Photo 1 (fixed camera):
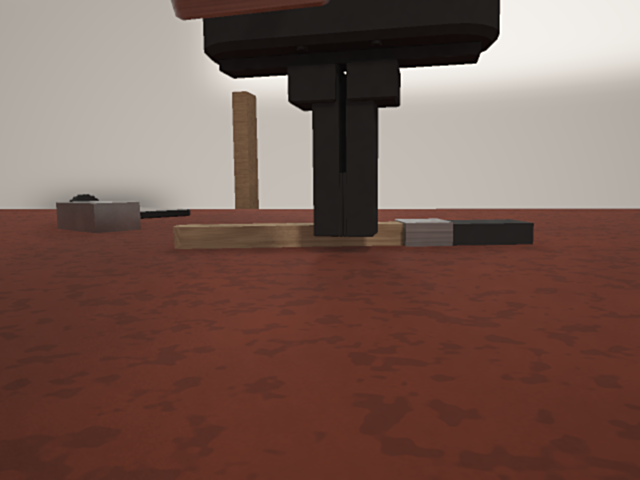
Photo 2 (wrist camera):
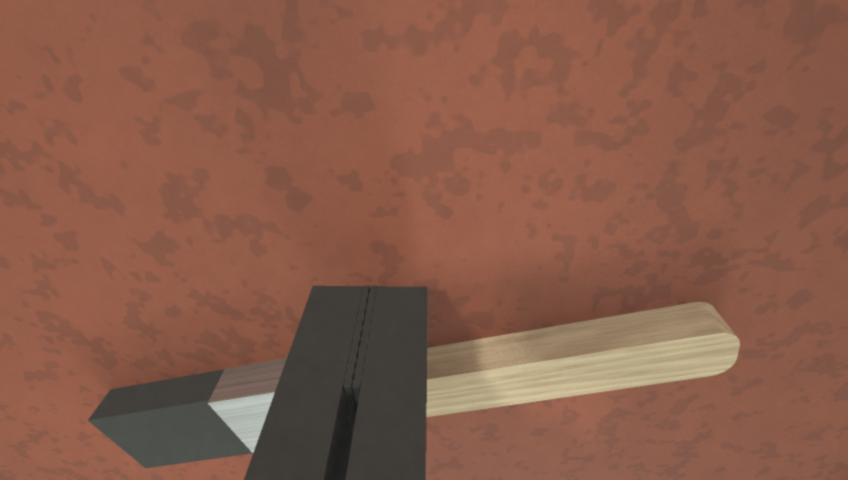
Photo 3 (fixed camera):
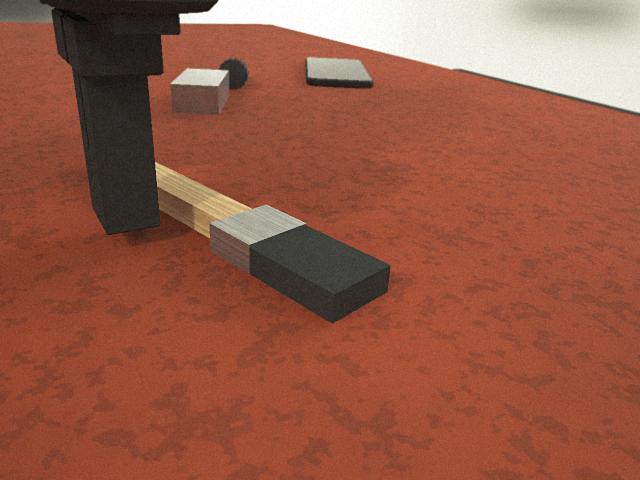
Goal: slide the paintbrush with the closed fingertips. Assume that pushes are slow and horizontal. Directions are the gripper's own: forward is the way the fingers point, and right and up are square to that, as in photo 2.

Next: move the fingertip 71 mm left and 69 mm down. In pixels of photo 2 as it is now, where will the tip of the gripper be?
(190, 450)

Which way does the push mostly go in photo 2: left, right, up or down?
left

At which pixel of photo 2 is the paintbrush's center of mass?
(354, 394)

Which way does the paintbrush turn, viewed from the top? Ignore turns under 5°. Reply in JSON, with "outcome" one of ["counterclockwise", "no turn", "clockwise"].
{"outcome": "counterclockwise"}
